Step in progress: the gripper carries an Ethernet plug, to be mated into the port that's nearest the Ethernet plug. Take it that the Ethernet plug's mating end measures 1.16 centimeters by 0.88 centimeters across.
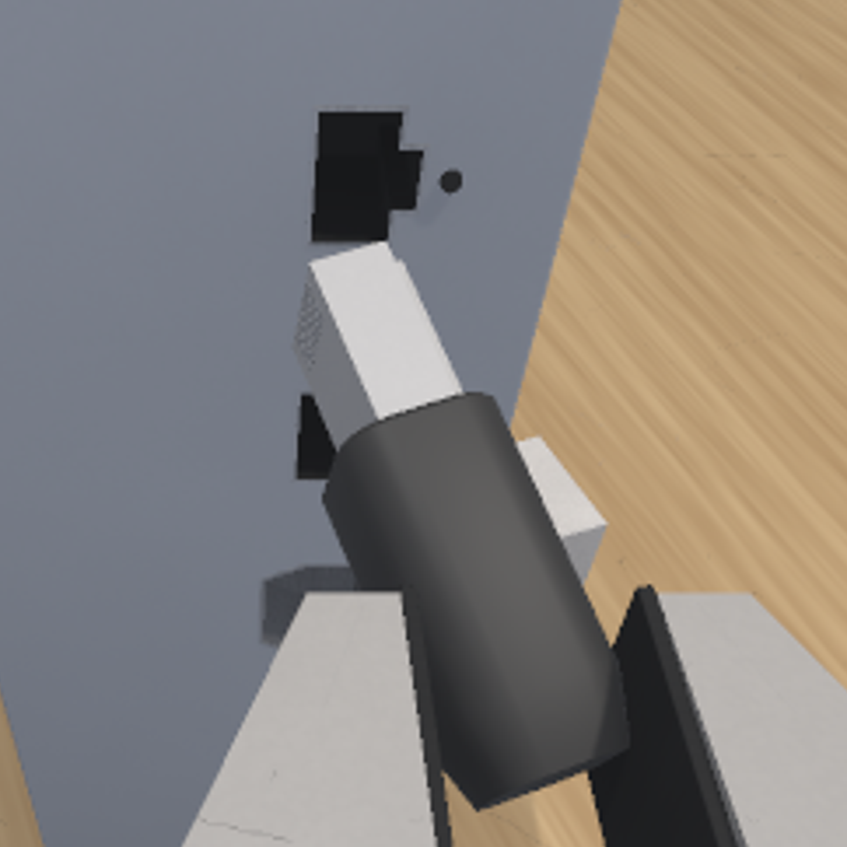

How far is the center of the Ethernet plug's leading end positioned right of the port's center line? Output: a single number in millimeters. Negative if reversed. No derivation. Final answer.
-3

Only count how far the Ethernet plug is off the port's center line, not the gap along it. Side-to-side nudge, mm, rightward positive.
3 mm

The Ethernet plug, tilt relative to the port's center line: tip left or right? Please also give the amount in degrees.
17° left

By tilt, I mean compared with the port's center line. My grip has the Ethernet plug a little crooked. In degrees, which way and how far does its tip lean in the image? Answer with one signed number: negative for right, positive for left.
17°

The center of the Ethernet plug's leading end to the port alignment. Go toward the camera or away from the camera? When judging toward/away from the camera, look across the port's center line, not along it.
Toward

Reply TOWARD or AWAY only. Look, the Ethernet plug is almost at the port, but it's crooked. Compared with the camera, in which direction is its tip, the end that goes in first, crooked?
TOWARD

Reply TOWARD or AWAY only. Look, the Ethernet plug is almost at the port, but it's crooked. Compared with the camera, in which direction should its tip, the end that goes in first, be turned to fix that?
AWAY
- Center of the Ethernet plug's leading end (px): (335, 294)
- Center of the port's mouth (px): (354, 180)
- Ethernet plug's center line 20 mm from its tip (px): (427, 500)
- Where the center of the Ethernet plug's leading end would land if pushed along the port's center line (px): (327, 205)
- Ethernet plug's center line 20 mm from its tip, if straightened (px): (349, 457)
